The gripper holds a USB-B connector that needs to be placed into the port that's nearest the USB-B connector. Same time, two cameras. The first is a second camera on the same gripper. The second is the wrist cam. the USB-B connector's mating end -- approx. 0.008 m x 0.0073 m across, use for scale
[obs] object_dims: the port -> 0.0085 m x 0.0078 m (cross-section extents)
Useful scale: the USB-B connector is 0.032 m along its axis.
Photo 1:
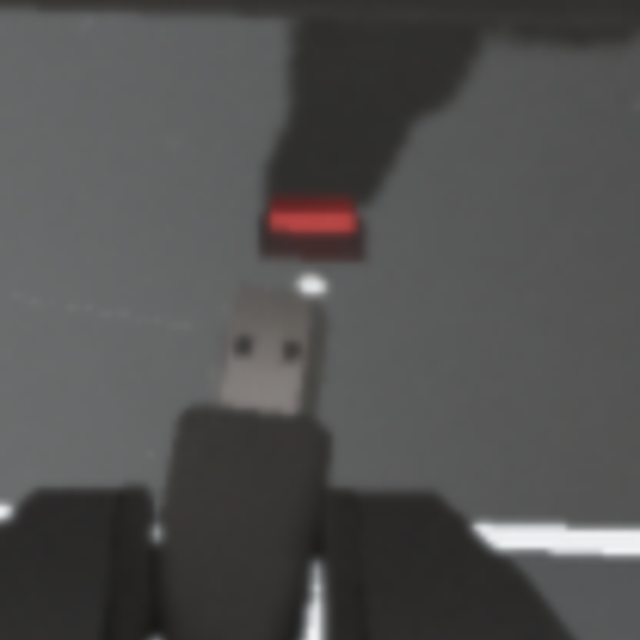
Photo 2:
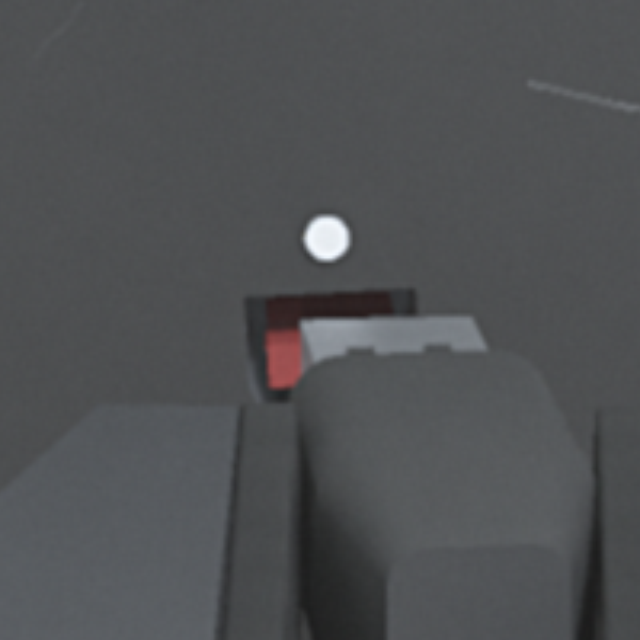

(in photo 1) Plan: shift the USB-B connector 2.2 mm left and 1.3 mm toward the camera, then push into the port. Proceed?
Not yet. That move goes the wrong way. Tilt the USB-B connector's back end 4° right, pivoting on its tip. Turn it 3° counterclockwise, as seen from its back end. Move the USB-B connector 2.2 mm right and 1.3 mm toward the camera. Then slide it straight in.
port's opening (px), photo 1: [311, 230]
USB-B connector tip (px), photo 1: [276, 314]
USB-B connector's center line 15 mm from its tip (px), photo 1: [250, 481]
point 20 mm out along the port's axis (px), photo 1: [296, 444]
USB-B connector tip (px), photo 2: [385, 392]
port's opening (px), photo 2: [334, 367]
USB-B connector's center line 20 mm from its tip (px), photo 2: [440, 532]
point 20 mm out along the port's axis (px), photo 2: [348, 511]
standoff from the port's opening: 7.4 mm
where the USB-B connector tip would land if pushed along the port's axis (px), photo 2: [379, 343]
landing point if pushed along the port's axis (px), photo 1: [282, 238]

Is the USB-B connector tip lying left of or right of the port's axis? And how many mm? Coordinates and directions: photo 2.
2.3 mm right
